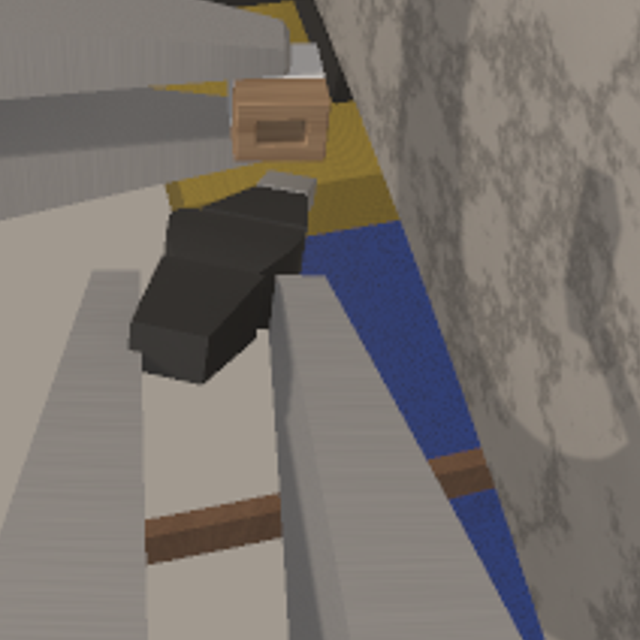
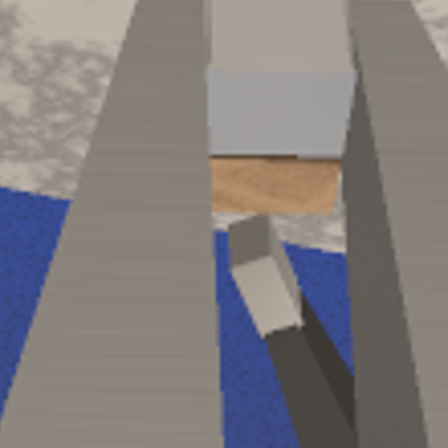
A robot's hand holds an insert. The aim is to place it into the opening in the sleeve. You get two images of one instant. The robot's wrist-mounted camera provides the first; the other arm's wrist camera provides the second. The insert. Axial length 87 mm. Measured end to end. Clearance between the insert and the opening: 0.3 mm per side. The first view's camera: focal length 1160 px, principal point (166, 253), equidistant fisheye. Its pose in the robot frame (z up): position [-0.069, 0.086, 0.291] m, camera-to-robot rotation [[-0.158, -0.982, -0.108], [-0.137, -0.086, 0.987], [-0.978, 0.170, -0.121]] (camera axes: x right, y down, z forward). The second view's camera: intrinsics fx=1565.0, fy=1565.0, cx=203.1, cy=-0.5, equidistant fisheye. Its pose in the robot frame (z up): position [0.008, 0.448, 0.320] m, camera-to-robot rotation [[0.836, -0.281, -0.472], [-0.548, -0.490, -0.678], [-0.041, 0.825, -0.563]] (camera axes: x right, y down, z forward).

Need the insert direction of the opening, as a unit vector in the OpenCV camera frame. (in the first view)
[-0.02, -0.66, 0.75]

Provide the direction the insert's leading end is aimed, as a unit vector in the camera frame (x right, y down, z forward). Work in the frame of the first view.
[0.28, -0.29, 0.92]

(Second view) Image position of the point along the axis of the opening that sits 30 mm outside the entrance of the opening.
(241, 296)

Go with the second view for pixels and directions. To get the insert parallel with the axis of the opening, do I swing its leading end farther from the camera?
no

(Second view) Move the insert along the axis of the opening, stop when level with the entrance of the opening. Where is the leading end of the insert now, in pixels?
(259, 146)

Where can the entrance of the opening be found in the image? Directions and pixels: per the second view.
(259, 147)

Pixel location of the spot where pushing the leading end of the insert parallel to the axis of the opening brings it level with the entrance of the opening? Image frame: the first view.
(282, 133)

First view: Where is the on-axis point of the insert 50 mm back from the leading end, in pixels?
(234, 263)

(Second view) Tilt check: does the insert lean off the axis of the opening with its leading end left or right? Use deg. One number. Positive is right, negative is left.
-25.2

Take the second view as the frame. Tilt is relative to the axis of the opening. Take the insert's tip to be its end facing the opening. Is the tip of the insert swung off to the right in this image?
No.

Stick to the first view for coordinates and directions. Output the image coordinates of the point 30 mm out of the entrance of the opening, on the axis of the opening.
(297, 228)

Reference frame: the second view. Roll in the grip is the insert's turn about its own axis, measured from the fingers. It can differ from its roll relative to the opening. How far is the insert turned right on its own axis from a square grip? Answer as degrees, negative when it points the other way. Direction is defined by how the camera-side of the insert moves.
3.8

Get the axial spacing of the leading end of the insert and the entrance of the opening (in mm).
18 mm

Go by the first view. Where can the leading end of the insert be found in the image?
(291, 187)

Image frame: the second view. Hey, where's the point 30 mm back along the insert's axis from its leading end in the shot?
(325, 410)

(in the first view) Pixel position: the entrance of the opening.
(281, 133)

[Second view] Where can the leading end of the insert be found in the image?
(248, 239)
